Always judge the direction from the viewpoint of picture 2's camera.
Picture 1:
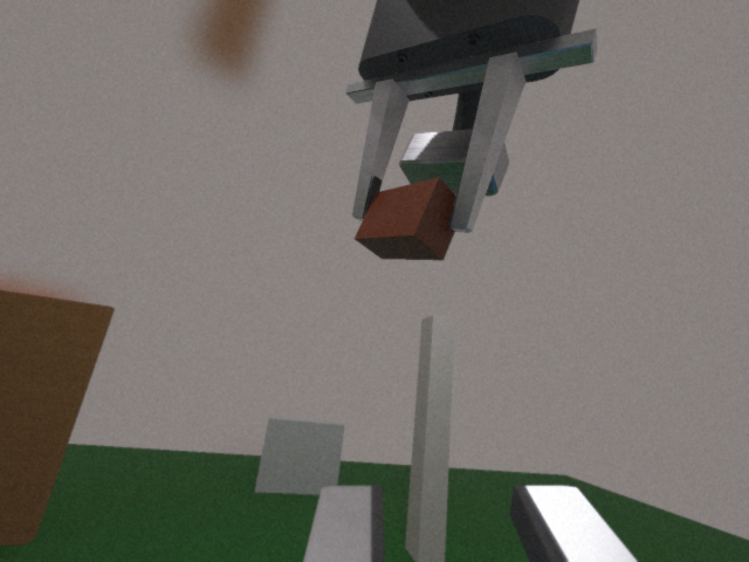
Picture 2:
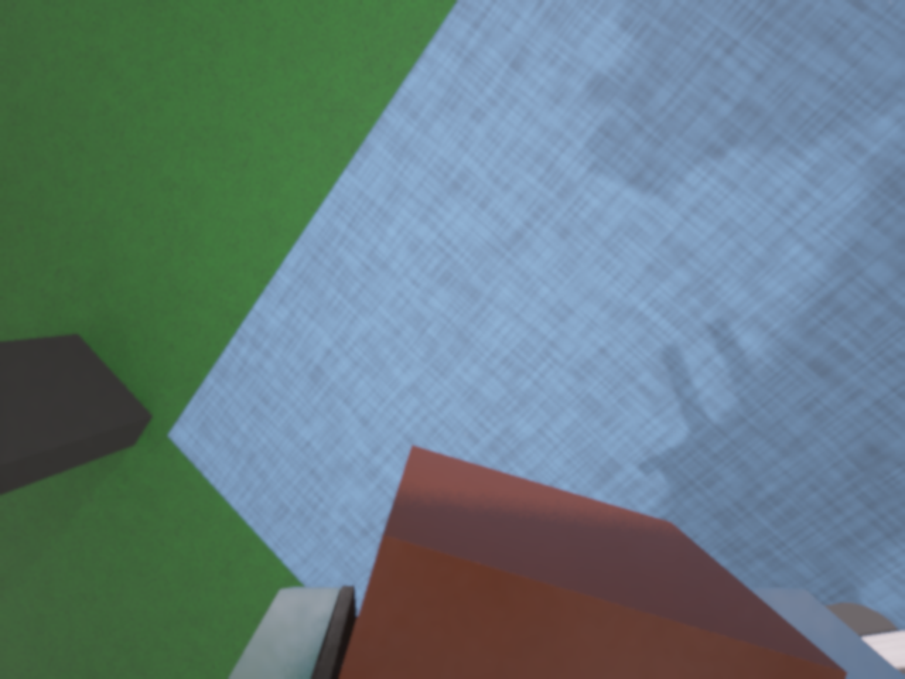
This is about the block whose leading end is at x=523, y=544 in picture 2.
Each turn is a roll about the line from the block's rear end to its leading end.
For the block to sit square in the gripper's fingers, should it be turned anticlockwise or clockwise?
Anticlockwise

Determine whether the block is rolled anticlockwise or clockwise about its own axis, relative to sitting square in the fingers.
Clockwise
